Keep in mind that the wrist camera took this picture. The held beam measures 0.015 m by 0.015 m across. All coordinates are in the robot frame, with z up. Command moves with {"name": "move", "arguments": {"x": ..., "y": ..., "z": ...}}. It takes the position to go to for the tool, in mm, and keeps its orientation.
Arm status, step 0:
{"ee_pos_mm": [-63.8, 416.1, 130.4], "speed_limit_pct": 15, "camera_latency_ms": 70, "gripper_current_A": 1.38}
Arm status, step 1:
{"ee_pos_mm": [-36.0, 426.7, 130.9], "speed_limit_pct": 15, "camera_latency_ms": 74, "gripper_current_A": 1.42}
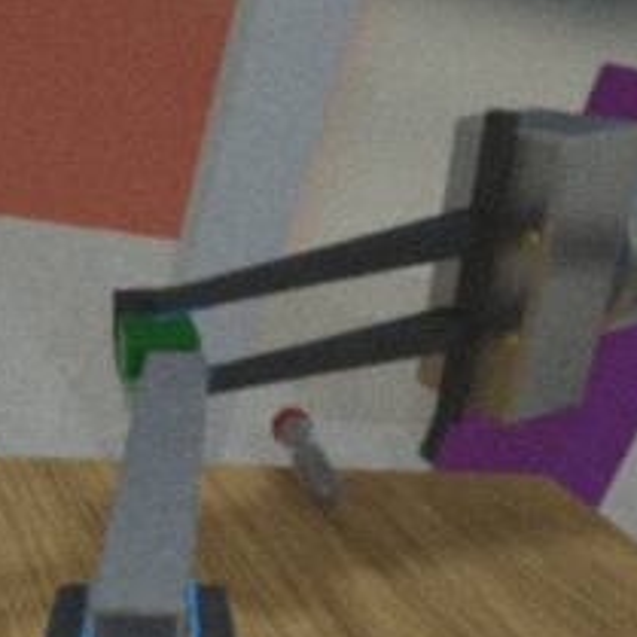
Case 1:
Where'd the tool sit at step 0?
[-63.8, 416.1, 130.4]
